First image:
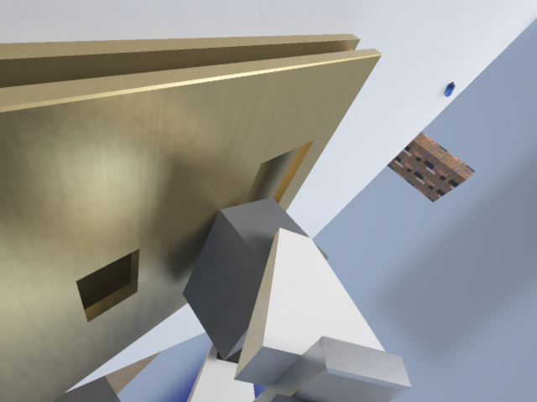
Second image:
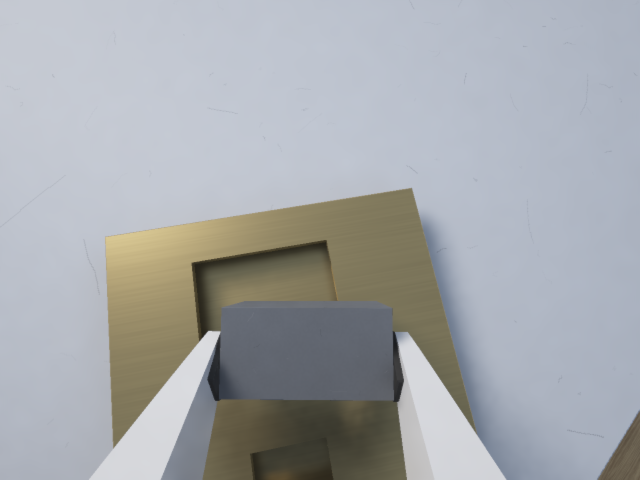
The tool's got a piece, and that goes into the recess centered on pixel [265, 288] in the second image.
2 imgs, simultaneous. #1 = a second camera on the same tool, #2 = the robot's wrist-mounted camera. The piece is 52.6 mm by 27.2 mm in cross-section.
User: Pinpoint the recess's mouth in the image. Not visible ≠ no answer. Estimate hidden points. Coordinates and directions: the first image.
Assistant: (265, 199)
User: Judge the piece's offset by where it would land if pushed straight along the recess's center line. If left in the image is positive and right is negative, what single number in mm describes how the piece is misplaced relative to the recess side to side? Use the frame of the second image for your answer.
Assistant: -19.0 mm
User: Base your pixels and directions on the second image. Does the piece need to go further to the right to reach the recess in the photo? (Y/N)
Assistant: N
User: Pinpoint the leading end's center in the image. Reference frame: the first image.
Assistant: (225, 247)
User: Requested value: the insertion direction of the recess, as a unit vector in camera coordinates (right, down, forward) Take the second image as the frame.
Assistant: [-0.04, 0.25, 0.97]
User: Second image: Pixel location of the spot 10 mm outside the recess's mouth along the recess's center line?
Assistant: (262, 285)
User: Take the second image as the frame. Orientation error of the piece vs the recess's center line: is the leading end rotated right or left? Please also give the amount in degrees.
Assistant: right, 3 deg
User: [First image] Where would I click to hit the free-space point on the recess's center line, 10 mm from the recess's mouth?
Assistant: (281, 215)
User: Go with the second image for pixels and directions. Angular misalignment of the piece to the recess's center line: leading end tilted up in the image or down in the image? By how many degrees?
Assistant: up, 8 deg
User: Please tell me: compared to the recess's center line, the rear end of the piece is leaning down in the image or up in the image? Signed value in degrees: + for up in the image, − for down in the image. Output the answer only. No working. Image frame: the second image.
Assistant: -8
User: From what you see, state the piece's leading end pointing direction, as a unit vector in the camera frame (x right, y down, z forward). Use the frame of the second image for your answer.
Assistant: [0.02, 0.11, 0.99]
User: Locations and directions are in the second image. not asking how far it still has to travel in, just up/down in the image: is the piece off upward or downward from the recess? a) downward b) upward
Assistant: a
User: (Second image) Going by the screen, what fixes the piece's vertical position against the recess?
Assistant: Bring it higher
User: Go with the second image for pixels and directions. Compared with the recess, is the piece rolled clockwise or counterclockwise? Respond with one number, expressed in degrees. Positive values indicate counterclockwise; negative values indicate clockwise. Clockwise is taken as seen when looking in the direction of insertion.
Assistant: -10
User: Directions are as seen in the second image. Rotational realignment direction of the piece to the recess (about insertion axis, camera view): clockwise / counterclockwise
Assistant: counterclockwise
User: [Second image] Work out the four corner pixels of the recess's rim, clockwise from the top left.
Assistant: (191, 262), (326, 239), (341, 315), (199, 342)
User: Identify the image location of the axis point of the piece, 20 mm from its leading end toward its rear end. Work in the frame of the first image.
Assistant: (253, 283)
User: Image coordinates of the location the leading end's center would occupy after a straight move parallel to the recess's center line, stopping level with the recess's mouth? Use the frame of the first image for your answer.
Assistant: (220, 241)
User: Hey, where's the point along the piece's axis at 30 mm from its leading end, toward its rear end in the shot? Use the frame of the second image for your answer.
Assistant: (306, 351)
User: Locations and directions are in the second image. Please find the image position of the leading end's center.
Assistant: (310, 335)
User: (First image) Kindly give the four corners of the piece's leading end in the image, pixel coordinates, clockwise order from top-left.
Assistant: (219, 209), (272, 197), (229, 272), (182, 293)
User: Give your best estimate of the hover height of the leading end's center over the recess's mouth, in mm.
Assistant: 3.5 mm
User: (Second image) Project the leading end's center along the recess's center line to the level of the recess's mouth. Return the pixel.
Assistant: (310, 335)
